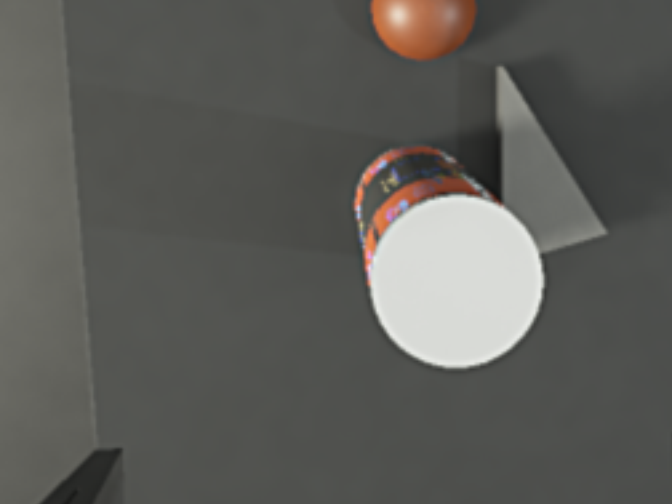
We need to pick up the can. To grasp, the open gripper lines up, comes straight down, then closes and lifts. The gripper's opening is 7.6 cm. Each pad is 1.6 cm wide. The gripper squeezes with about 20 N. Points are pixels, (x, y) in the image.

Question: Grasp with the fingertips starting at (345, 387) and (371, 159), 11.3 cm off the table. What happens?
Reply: It slips out as the fingers close.
